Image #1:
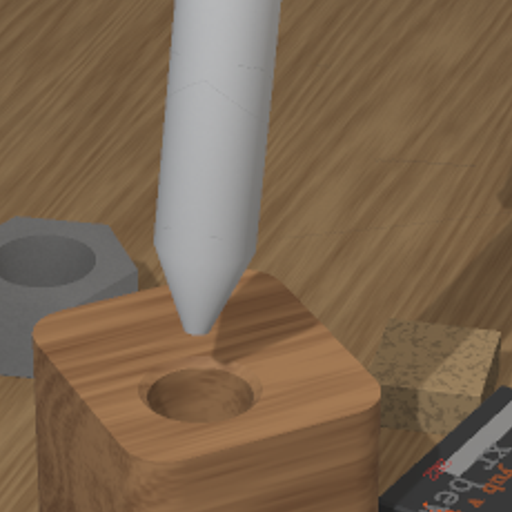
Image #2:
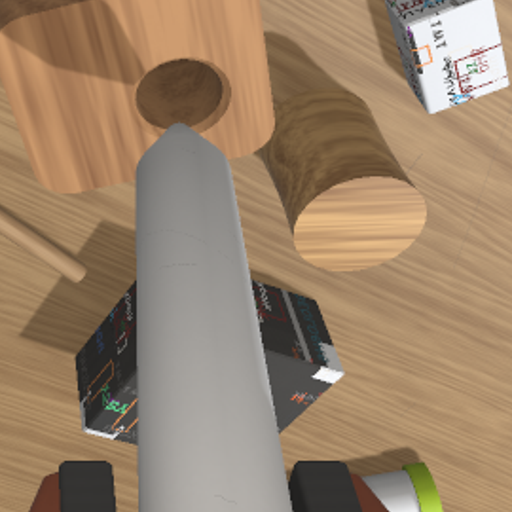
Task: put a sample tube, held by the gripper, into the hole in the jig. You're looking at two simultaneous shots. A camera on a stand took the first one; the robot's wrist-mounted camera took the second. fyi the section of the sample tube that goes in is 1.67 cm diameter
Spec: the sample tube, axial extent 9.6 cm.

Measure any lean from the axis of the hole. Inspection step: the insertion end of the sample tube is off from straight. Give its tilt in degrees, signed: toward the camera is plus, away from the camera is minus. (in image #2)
-9°

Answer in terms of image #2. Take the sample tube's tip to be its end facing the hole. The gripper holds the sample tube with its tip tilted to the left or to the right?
The tip is tilted to the right.

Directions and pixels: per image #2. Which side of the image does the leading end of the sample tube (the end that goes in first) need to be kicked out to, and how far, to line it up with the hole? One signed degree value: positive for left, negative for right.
5°

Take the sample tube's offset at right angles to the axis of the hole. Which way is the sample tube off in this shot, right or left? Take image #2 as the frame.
It's off to the left.

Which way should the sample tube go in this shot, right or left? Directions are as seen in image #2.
It should go right.
